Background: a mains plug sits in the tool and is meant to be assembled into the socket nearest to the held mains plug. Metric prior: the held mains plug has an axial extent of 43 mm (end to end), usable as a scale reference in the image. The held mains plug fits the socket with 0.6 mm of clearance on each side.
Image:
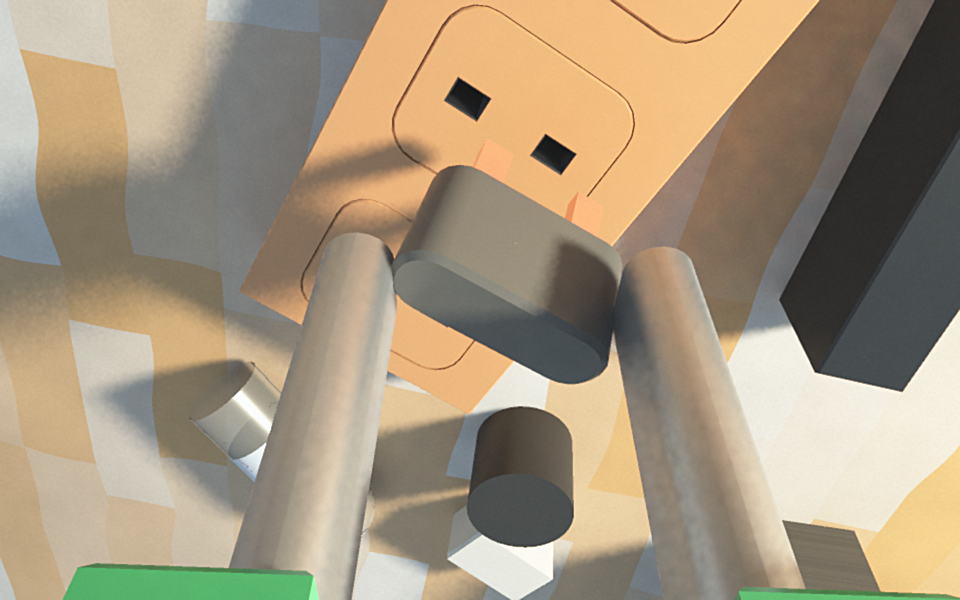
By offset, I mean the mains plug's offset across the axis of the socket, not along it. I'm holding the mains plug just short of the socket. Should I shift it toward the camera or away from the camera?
I should shift it toward the camera.
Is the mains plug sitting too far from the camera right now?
Yes
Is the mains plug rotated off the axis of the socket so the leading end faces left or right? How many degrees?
Right, 7 degrees
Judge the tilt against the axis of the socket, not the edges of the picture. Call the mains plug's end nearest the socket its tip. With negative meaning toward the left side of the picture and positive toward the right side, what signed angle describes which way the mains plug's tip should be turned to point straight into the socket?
-7°
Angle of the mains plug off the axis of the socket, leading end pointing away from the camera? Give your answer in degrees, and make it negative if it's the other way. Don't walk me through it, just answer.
-14
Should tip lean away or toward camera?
away
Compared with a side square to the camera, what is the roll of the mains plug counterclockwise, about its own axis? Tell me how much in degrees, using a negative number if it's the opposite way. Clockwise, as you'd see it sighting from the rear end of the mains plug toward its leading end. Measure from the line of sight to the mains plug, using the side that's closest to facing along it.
-17
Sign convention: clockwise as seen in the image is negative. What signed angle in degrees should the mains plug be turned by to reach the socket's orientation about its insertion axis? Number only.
-3
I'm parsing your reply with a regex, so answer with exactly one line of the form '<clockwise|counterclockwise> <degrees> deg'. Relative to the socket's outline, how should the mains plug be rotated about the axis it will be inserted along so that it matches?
clockwise 3 deg
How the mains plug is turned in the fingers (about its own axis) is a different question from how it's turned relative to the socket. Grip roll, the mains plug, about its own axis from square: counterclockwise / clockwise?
Clockwise
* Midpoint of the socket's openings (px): (511, 127)
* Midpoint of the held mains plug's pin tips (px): (541, 178)
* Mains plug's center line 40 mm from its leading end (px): (501, 313)
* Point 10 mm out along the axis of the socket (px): (508, 143)
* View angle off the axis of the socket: 19 degrees
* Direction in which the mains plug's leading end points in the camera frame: [0.23, -0.69, 0.68]
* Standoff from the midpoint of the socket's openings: 9.0 mm
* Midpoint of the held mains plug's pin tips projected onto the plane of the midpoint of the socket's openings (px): (542, 162)
